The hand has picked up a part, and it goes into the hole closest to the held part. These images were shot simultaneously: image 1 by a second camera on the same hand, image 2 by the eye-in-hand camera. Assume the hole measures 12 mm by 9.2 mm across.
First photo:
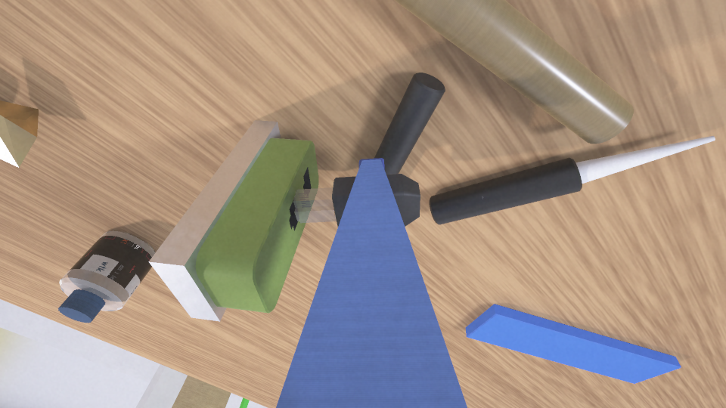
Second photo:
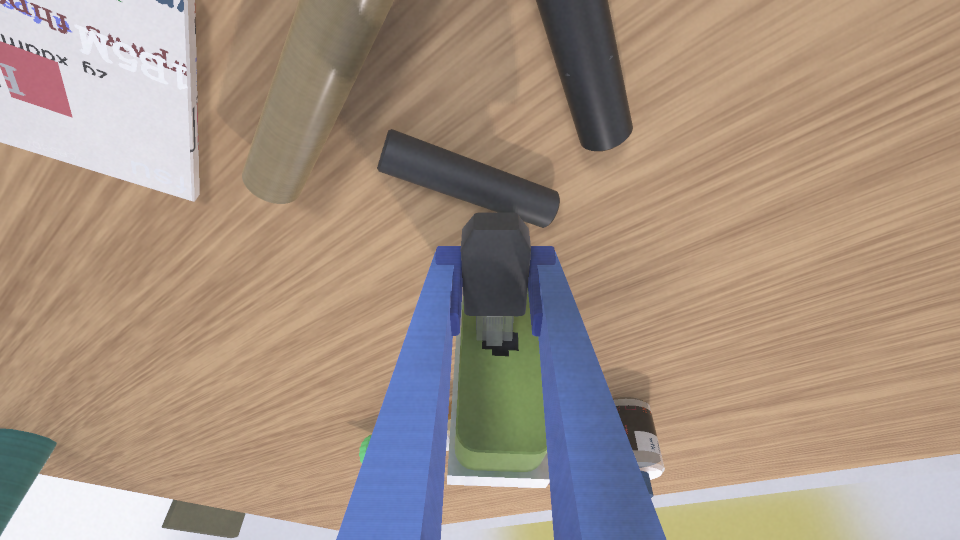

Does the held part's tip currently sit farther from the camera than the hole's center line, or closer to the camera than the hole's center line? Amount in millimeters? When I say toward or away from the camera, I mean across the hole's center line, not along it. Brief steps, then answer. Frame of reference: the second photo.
The second photo: tip at (494, 333), hole at (500, 340)
The first photo: tip at (297, 206), hole at (294, 214)
Let g be the gap along the axis, d the offset away from the second photo's camera, and s the offset to the right in the second photo
s ≈ -2.4 mm
In the second photo it looks 2.0 mm out along the axis: 0.52 g + 0.86 d + 0.01 s = 2.0
In the first photo it looks 0.9 mm out along the axis: 0.95 g + 0.24 d + 0.19 s = 0.9
Solving: g = 1.0 mm, d = 1.8 mm
So: 1.8 mm farther
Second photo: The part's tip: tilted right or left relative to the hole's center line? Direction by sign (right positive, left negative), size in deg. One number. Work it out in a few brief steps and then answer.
Tip at (494, 333)
30 mm back along its center line: (495, 266)
If it were straight, that would be at (503, 276)
The difference has a component of 9.9 px left
At about 3.55 px/mm, that's 9.9 / 3.55 = 2.8 mm
Its tail end leans asin(2.8 / 30) = 5° that way, so its tip points right
So: 5
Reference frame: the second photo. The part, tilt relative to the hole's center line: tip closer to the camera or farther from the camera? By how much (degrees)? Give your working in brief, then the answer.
If it were straight, the part would be seen about 32° from end-on
It's seen about 39° from end-on
Its tail end leans 39 - 32 = 7° farther from the camera, so its tip points closer to the camera
So: 7° closer
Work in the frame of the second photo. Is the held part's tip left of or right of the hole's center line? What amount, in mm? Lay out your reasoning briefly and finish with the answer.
Tip at (494, 333), hole at (500, 340)
Gap along the axis ≈ 0.9 mm
Pushed straight in, it lands at (494, 334)
Its miss has a component of 7.3 px left
Scale that way ≈ 3.02 px/mm
Offset = 7.3 / 3.02 = 2.4 mm
So: 2.4 mm left
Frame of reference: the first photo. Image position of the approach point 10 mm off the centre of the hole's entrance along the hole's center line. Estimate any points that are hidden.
(319, 216)
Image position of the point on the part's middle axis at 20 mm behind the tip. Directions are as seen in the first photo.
(349, 203)
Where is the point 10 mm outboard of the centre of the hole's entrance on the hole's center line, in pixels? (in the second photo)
(503, 324)
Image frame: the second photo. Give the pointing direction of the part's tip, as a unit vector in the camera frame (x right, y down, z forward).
[0.01, 0.73, 0.68]
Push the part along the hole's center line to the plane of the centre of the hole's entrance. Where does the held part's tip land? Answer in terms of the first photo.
(295, 206)
